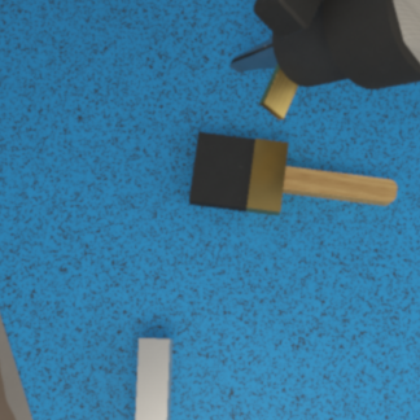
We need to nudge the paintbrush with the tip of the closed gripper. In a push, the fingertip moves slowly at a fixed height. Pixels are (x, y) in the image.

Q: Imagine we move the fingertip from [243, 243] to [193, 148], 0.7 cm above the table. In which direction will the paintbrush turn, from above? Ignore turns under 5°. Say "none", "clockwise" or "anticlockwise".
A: clockwise
